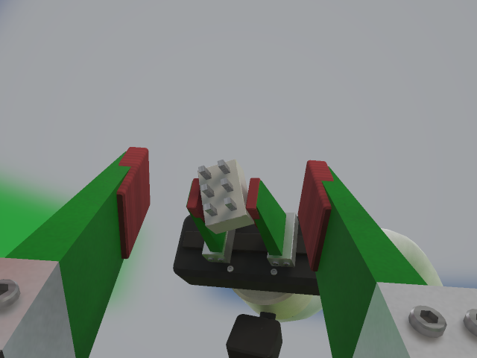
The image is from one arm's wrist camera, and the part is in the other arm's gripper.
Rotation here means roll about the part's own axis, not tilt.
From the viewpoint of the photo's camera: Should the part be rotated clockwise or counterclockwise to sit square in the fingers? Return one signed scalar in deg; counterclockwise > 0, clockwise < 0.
-17.2
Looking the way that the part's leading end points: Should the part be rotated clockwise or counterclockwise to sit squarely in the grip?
Counterclockwise
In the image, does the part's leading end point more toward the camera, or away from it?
Toward
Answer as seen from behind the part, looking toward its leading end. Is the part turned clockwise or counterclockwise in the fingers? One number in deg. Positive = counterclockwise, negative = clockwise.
-17.2
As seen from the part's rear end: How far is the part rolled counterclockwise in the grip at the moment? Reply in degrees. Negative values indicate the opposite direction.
-17.2
